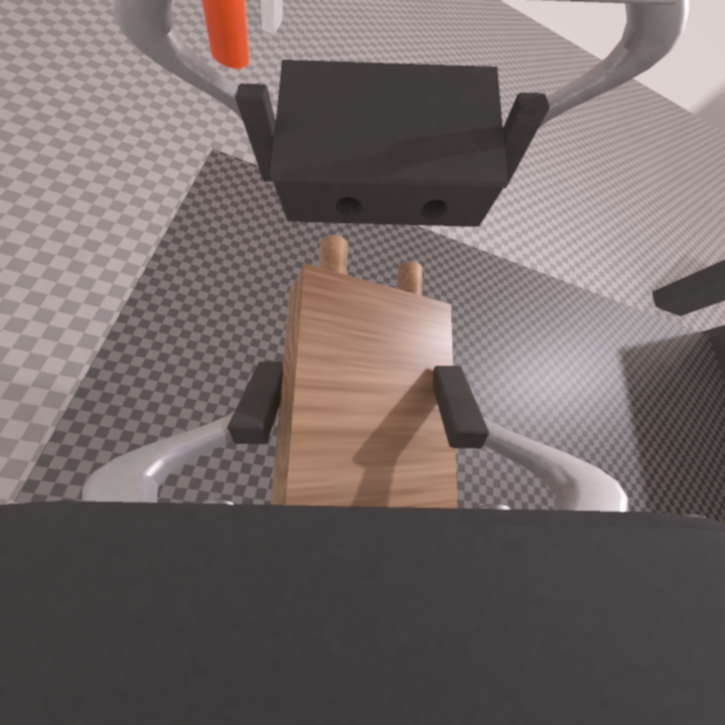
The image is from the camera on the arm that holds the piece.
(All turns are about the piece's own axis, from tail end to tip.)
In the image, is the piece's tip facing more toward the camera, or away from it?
Away

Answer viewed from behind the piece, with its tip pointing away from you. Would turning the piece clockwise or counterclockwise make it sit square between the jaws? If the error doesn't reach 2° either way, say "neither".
Counterclockwise
